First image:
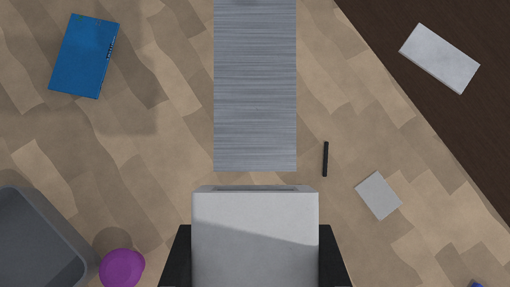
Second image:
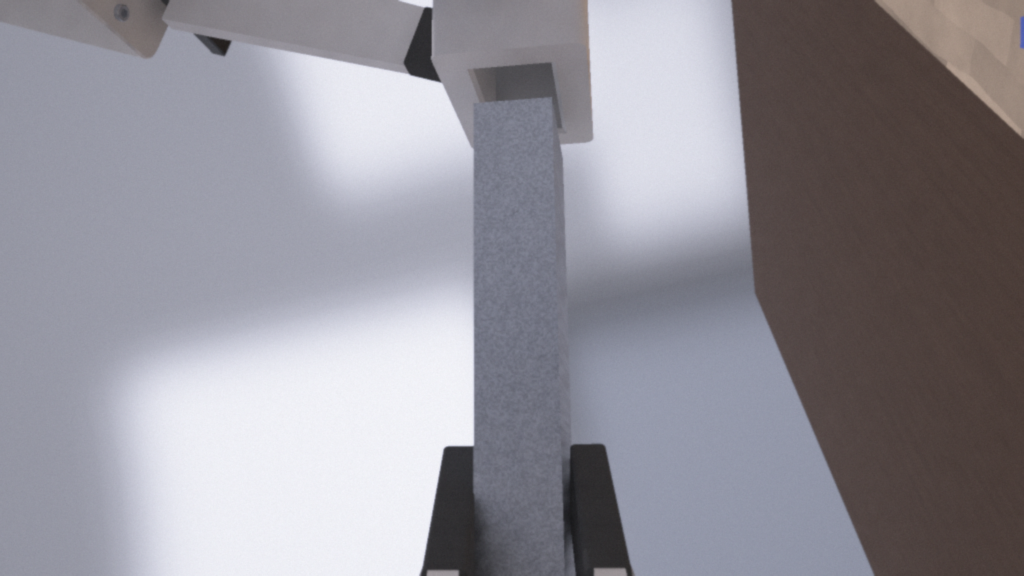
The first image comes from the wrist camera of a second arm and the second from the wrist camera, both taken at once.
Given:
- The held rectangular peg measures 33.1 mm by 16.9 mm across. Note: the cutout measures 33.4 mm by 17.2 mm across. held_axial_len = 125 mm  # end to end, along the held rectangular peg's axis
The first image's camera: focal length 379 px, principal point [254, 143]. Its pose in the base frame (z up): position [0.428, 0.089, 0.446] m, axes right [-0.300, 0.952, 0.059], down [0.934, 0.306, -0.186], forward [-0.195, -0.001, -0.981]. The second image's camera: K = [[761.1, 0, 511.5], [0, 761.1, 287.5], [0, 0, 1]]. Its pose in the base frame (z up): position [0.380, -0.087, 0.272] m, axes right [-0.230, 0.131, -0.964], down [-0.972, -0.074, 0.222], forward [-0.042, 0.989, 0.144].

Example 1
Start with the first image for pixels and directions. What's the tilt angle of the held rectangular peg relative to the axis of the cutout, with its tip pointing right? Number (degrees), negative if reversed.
0
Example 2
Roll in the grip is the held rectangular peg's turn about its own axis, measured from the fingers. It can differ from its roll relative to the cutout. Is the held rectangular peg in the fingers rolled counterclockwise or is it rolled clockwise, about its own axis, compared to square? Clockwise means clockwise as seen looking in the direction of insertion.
counterclockwise
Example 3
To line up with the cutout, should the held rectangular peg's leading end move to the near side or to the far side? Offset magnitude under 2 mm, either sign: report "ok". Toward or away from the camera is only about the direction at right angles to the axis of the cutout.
ok
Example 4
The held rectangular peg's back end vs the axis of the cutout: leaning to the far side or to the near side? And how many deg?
0 degrees
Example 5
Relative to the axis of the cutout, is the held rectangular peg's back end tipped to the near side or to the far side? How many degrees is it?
0 degrees
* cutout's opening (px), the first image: [254, 188]
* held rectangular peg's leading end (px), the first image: [254, 170]
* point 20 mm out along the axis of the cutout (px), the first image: [254, 140]
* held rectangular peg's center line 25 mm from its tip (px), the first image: [254, 111]
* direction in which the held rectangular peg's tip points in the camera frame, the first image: [0.00, 1.00, -0.02]
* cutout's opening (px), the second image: [521, 104]
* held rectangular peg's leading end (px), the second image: [521, 133]
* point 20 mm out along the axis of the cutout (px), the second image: [522, 183]
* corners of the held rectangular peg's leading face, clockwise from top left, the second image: [473, 103], [551, 97], [563, 159], [497, 163]
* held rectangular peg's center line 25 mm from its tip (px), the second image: [523, 234]
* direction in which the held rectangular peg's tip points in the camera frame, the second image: [-0.01, -0.97, 0.24]
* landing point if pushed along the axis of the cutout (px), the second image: [521, 103]
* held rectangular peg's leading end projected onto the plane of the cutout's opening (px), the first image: [254, 188]
